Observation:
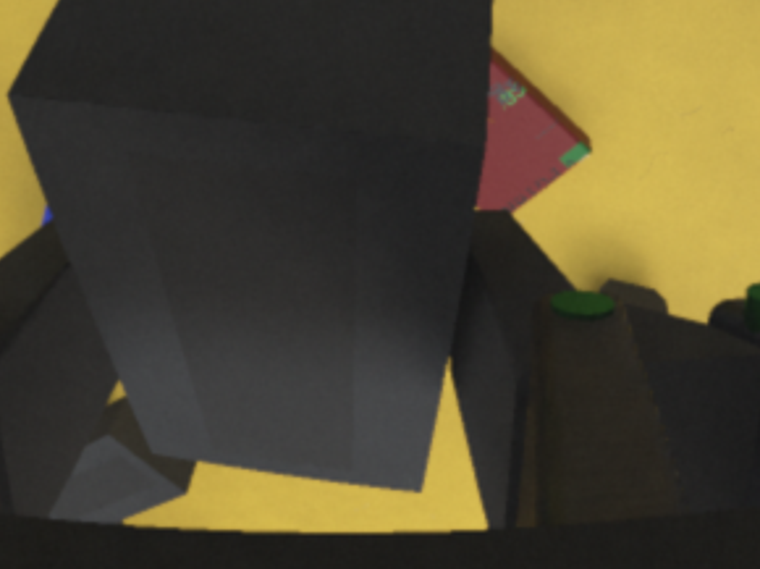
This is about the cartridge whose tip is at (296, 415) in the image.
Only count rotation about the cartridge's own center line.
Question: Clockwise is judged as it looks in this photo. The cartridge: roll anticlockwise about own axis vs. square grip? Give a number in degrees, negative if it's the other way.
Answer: -8.2
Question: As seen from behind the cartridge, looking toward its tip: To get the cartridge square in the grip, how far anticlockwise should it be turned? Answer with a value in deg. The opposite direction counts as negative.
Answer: 8.2
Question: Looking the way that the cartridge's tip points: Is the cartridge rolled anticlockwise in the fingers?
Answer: no
